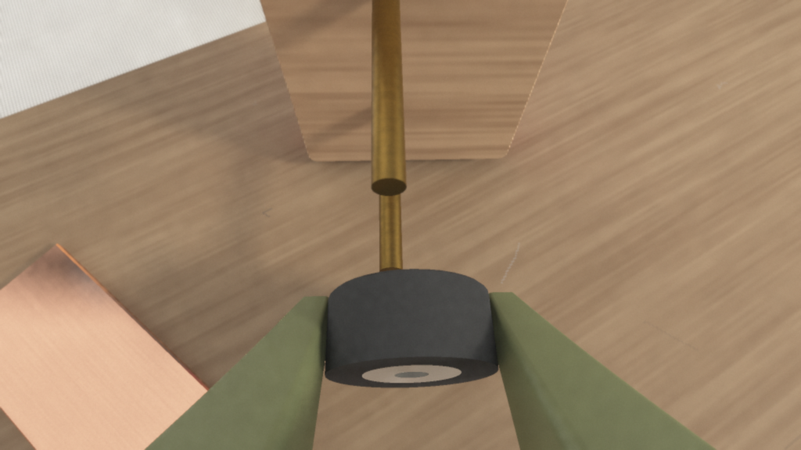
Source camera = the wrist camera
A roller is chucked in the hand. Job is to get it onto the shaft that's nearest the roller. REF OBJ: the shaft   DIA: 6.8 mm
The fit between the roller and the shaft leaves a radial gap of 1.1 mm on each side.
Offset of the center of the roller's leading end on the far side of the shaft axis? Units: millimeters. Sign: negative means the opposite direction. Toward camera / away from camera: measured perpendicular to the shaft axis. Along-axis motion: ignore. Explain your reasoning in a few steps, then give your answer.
Leading end at (408, 298), shaft at (391, 271)
Gap along the axis ≈ 8.3 mm
Pushed straight on, it lands at (407, 270)
Its miss has a component of 0.4 px nearer to the camera
Scale that way ≈ 1.16 px/mm
Offset = 0.4 / 1.16 = 0.3 mm
Answer: -0.3
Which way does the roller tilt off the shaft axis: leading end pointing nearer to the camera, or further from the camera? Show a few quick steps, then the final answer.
Leading end at (408, 298)
20 mm back along its center line: (411, 372)
If it were straight, that would be at (411, 372)
The difference has a component of 0.5 px nearer to the camera
At about 0.49 px/mm, that's 0.5 / 0.49 = 1.0 mm
Its back end leans asin(1.0 / 20) = 3° that way, so its leading end points further from the camera
Answer: further
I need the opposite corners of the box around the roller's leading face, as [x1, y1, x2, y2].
[328, 267, 488, 320]
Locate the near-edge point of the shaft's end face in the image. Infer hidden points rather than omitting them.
(390, 267)
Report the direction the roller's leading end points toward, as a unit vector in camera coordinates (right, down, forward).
[-0.03, -0.88, 0.48]
